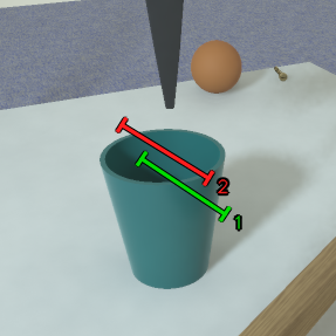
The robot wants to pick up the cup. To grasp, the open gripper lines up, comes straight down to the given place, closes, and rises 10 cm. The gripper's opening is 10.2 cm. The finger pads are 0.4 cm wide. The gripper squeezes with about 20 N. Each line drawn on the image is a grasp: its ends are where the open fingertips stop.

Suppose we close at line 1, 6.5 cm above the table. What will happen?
It's held firmly, and lifts cleanly.
